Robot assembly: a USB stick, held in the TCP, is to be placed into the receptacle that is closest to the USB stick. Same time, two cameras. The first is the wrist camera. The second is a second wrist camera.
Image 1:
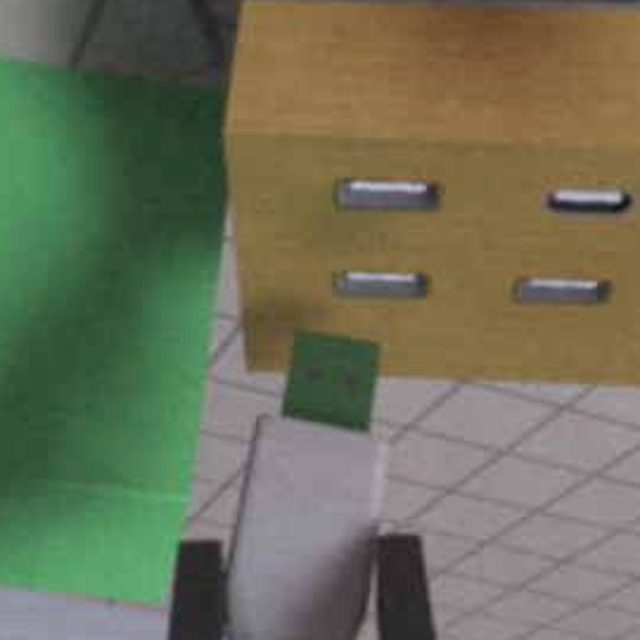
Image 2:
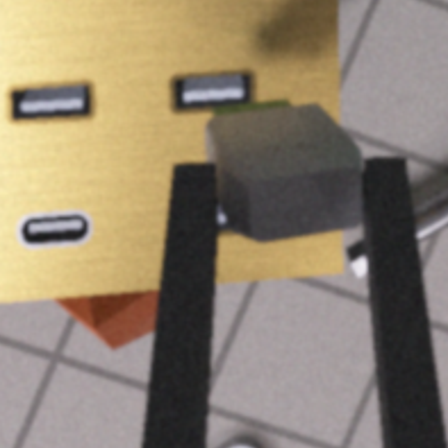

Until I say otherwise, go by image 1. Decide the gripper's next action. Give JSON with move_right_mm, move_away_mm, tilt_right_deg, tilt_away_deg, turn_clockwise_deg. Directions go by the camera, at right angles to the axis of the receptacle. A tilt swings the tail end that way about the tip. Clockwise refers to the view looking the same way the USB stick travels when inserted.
{"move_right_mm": 6.0, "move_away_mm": 0.0, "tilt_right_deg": 9, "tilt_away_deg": -14, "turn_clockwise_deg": 0}
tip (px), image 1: (339, 339)
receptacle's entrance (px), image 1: (381, 284)
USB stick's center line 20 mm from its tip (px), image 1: (312, 496)
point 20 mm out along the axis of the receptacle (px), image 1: (382, 419)
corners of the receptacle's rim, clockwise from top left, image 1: (338, 273), (426, 276), (423, 295), (337, 292)
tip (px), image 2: (251, 117)
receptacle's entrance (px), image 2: (213, 91)
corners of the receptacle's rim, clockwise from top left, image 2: (174, 79), (251, 74), (251, 104), (174, 109)
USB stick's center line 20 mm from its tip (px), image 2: (277, 158)
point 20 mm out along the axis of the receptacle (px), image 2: (212, 163)
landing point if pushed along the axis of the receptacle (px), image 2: (249, 88)
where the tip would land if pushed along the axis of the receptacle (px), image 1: (340, 283)
